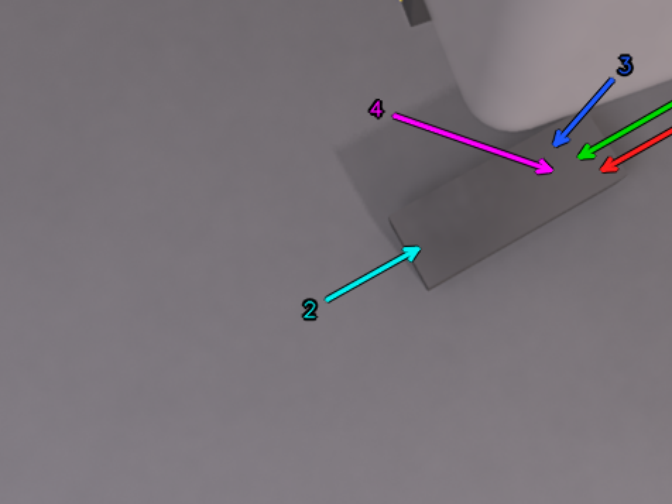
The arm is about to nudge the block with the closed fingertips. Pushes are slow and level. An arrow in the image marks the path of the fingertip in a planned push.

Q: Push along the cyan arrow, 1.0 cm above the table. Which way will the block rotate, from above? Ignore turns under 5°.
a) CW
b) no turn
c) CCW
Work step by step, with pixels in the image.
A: The push goes from (327, 299) to (417, 249).
In the image, it goes mostly right.
The center of mass is at (505, 199).
The push's line passes through the center of mass.
Pushing right, through the center of mass, slides it with almost no turn.
Answer: b
